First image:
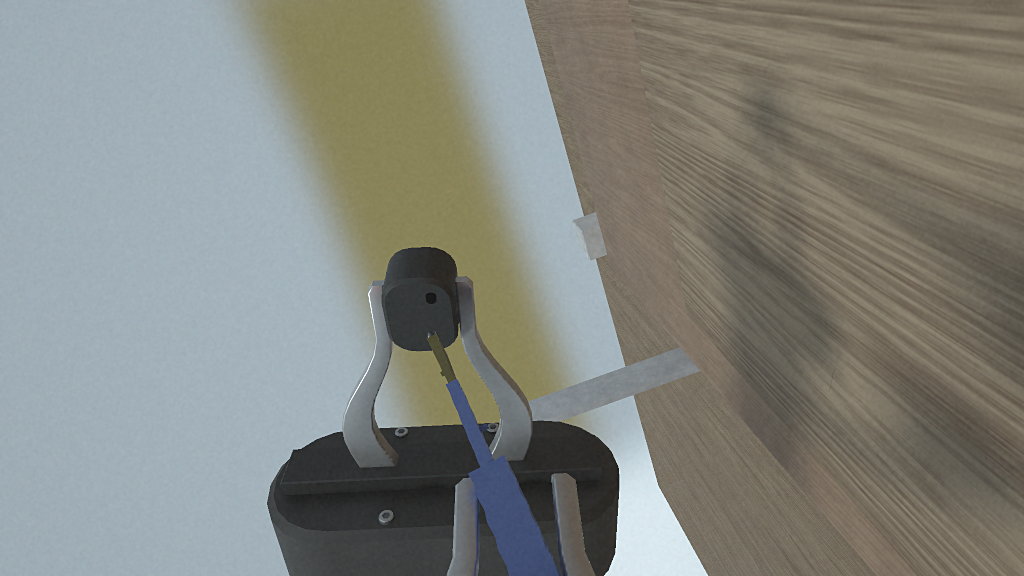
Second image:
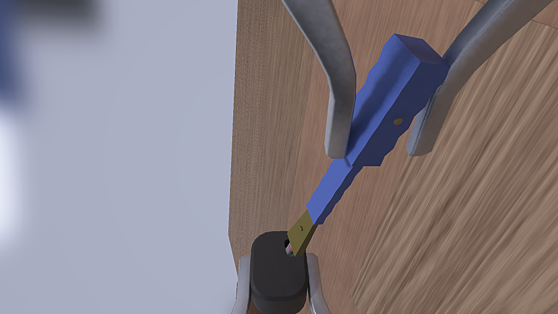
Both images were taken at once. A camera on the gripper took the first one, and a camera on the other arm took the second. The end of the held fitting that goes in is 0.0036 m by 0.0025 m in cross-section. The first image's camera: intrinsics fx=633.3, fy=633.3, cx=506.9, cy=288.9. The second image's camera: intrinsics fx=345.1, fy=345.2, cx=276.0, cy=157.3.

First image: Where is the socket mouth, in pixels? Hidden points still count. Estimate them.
(431, 298)
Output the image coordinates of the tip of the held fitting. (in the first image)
(432, 335)
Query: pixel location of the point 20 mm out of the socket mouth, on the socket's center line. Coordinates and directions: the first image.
(425, 347)
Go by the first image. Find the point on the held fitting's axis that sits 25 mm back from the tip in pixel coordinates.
(458, 396)
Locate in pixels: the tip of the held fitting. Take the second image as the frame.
(289, 252)
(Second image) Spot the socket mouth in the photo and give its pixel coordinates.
(288, 244)
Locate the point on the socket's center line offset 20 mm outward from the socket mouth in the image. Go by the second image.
(288, 213)
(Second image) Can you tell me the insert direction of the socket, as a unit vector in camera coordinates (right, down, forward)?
[0.02, 0.69, 0.73]
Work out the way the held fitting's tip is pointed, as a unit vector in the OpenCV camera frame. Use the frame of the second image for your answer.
[-0.30, 0.68, 0.67]
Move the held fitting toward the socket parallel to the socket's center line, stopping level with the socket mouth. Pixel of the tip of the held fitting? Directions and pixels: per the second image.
(289, 262)
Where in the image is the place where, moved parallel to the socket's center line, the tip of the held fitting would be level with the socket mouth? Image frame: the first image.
(434, 318)
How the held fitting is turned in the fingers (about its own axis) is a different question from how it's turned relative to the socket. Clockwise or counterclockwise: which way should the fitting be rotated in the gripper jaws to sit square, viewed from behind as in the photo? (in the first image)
Clockwise
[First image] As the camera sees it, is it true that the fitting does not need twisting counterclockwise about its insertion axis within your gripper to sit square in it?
Yes
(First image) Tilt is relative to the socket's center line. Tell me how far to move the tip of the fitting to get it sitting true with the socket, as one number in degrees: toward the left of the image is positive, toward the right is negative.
-18°
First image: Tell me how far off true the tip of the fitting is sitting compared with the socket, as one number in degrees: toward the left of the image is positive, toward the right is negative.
18°
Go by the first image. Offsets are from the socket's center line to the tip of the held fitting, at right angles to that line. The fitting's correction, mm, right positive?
-1 mm
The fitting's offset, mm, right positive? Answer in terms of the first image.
1 mm
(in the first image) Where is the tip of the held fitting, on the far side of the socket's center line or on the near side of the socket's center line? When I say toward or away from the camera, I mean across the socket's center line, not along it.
Far side
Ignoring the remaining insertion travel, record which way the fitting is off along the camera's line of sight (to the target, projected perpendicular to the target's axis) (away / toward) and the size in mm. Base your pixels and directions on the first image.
Away, 7 mm
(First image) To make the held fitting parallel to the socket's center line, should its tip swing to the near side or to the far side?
Near side
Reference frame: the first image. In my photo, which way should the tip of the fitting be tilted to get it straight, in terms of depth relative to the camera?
Toward the camera
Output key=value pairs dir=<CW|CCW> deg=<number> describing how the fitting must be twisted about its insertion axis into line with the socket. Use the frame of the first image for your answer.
dir=CW deg=14
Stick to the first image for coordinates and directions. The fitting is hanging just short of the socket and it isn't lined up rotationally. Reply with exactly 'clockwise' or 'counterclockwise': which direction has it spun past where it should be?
counterclockwise
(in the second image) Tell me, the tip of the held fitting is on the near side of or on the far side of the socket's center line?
Near side
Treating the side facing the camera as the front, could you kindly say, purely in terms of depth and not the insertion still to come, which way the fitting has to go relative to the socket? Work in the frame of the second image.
Toward the back
